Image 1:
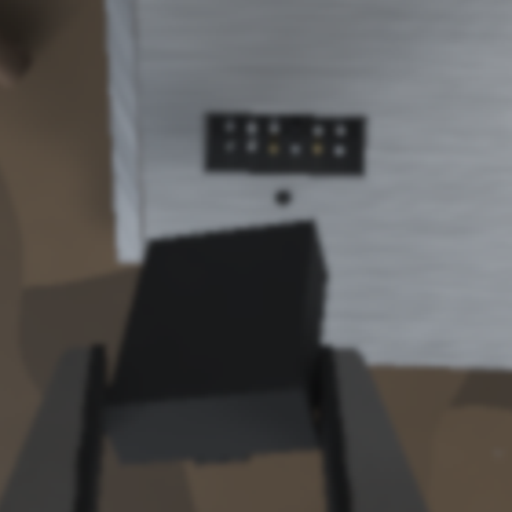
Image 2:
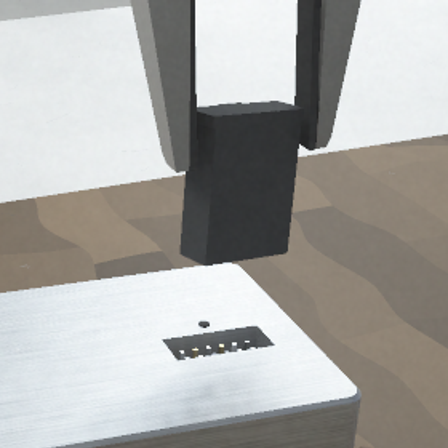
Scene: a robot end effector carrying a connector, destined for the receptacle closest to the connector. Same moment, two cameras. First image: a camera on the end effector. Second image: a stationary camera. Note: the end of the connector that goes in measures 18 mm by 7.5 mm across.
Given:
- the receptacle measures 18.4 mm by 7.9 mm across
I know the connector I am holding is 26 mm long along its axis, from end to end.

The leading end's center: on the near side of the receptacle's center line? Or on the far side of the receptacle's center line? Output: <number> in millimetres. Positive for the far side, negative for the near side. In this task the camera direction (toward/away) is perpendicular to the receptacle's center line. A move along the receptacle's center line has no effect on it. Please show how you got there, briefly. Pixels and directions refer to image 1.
Image 1: leading end at (239,254), receptacle at (284,144)
Image 2: leading end at (233,254), receptacle at (218,342)
Let g be the gap along the axis, d the offset away from image 1's camera, and s the offset to the right in image 1
s ≈ -4.4 mm
In image 1 it looks 11.7 mm out along the axis: 0.46 g + 0.89 d + 0.03 s = 11.7
In image 2 it looks 15.6 mm out along the axis: 0.87 g + 0.45 d - 0.19 s = 15.6
Solving: g = 13.8 mm, d = 6.2 mm
Final answer: 6.2
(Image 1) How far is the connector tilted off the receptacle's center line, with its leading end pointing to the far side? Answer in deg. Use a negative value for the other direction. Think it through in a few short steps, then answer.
If it were straight, the connector would be seen about 32° from end-on
It's seen about 40° from end-on
Its rear end leans 40 - 32 = 8° to the far side, so its leading end points to the near side
Final answer: -8
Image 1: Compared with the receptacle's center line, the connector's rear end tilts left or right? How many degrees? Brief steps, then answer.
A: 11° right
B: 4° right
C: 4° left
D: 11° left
Leading end at (239,254)
20 mm back along its center line: (215,386)
If it were straight, that would be at (230,368)
The difference has a component of 14.9 px left
At about 10.62 px/mm, that's 14.9 / 10.62 = 1.4 mm
Its rear end leans asin(1.4 / 20) = 4° that way, so its leading end points right
Final answer: C
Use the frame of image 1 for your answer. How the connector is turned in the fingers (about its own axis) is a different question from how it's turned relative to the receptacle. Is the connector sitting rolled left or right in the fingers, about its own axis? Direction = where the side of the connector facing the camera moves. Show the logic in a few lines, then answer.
Across its leading end, its midline runs from (158,263) to (322,244)
Square in the fingers, that would run from (155,247) to (323,261)
So it's rolled about 14° left
Final answer: left
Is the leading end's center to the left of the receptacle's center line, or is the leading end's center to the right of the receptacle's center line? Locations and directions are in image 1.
left
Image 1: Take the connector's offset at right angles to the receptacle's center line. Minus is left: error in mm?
-4.4 mm
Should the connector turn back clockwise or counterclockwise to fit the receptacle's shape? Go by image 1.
clockwise
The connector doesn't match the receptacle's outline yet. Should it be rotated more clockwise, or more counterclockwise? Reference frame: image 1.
It should be rotated more clockwise.
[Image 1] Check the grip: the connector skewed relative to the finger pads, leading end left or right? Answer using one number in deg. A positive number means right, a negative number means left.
7
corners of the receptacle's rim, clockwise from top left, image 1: (202,111), (368,116), (364,178), (203,173)
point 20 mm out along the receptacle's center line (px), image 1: (282,237)
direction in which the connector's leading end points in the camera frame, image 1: [0.13, -0.70, 0.71]
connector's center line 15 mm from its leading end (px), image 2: (241,170)
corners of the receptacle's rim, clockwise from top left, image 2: (161,339), (256,325), (275,345), (177,360)
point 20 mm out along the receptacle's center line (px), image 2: (225,238)
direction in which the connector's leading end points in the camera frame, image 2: [-0.03, 0.92, 0.40]
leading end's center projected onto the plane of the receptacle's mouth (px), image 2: (228,323)
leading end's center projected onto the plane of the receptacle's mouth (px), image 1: (243,189)
